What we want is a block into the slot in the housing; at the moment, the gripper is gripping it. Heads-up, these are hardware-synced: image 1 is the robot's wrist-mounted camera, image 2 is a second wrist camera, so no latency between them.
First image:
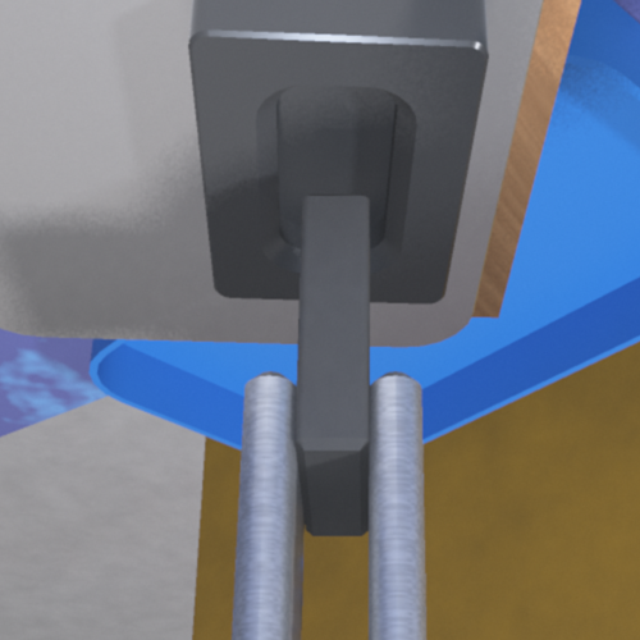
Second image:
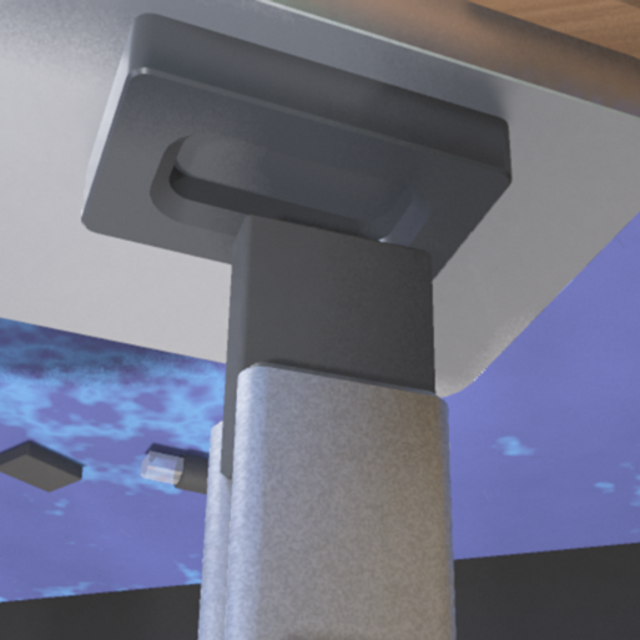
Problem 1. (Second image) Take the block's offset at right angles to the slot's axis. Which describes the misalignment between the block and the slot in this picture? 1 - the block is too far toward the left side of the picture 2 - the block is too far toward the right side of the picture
2
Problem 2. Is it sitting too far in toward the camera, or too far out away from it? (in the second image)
Too far out away from it
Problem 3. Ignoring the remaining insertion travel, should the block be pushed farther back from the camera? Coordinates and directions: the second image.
No.
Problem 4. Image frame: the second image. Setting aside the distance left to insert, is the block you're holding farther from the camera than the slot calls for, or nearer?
Farther
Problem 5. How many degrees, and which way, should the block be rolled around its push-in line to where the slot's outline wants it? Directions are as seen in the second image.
3° clockwise.
